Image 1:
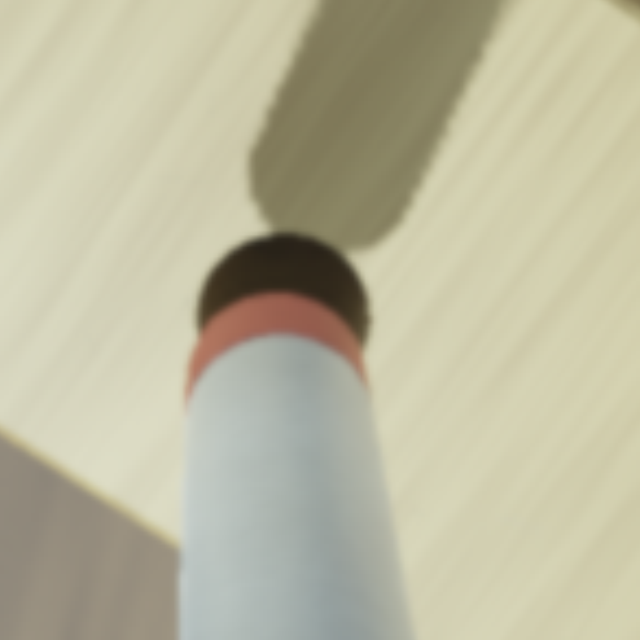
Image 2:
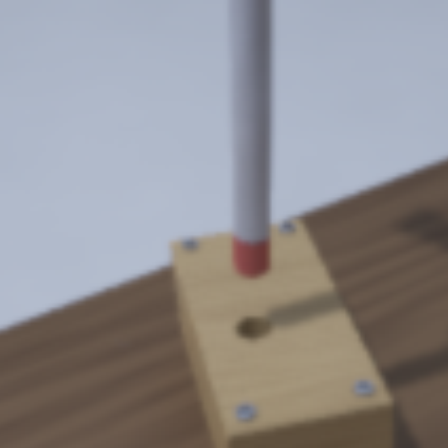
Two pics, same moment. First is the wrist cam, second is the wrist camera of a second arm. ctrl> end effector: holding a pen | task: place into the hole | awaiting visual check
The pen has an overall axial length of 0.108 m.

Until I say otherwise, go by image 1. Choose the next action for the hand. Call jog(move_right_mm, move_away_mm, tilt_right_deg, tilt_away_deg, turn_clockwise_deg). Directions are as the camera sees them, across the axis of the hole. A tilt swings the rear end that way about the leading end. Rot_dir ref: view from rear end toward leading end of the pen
jog(0.2, 1.4, -2, 3, 0)
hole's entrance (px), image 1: (283, 317)
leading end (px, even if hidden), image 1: (275, 378)
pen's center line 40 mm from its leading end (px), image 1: (293, 600)
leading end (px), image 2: (252, 270)
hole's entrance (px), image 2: (253, 327)
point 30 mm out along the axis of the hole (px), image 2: (244, 226)
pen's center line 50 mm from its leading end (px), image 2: (250, 70)
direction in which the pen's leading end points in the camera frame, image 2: [-0.04, 0.76, 0.64]
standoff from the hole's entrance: 17 mm
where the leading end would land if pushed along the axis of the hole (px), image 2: (256, 325)
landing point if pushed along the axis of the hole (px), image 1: (281, 293)
